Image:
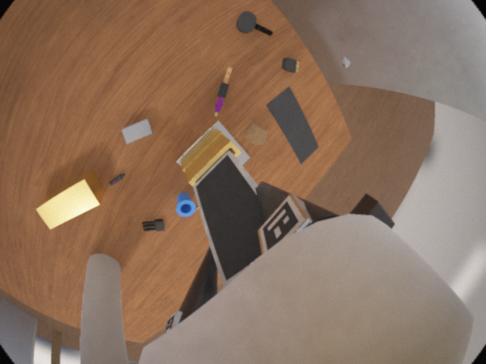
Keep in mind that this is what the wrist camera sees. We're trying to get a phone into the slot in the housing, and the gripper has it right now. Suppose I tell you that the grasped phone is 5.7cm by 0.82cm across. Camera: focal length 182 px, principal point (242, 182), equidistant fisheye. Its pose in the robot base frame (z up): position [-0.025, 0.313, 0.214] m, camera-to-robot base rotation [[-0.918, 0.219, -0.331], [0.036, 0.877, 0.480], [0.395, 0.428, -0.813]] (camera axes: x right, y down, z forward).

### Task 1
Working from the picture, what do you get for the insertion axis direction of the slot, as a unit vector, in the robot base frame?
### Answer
[0.00, 0.00, -1.00]

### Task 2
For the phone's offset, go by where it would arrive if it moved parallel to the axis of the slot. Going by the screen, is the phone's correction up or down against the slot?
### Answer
The correction is down on the screen.

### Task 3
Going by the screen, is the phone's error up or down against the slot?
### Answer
The error is up on the screen.

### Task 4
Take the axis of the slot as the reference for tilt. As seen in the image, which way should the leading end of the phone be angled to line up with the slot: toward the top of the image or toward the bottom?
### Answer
bottom

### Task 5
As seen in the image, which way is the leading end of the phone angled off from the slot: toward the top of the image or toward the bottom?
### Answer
top

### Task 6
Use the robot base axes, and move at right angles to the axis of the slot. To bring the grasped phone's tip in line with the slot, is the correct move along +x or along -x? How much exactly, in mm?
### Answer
6 mm -x

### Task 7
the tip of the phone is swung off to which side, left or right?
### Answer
right

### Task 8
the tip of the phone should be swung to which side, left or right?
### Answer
left

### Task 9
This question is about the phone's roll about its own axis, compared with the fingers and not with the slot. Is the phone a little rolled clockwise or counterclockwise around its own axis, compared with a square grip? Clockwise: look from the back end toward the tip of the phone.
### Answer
Clockwise

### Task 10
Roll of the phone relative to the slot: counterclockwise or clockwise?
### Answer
Counterclockwise

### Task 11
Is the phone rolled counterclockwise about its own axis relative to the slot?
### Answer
Yes

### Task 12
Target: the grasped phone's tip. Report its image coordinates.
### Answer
(212, 170)

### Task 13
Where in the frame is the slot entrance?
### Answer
(215, 167)

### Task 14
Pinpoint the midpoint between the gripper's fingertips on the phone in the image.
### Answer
(235, 217)

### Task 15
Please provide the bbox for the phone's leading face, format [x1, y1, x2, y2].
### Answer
[192, 149, 233, 190]

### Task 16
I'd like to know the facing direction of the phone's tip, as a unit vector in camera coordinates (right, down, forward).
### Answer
[-0.36, -0.52, 0.77]

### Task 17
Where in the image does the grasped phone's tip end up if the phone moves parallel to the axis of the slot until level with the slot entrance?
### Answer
(209, 166)
